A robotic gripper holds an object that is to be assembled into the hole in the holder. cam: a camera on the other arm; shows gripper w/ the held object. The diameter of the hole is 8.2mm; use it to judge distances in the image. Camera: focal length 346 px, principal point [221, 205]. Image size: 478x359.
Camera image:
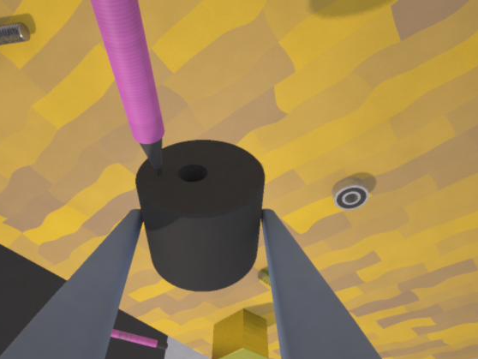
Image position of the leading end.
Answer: [159, 175]
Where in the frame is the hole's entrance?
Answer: [192, 172]
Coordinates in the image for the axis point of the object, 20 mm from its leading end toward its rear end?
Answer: [145, 118]
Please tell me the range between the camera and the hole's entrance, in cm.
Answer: 9.6 cm
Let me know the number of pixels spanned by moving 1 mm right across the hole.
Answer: 3.7
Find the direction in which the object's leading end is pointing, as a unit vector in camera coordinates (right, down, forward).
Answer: [0.02, 0.56, 0.83]
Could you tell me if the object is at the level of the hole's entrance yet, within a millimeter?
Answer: yes
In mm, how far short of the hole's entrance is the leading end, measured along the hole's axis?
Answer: 0.2 mm
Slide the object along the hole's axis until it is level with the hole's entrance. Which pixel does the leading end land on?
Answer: [159, 176]
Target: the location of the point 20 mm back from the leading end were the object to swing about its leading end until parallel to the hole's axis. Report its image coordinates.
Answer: [149, 106]
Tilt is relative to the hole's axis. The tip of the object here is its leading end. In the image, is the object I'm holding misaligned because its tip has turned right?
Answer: Yes
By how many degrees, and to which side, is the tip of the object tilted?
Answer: 3° to the right
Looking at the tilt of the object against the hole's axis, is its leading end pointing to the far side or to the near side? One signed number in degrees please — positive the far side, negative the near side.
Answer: 14
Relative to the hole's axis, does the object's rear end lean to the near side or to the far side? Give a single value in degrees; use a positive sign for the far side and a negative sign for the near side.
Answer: -14
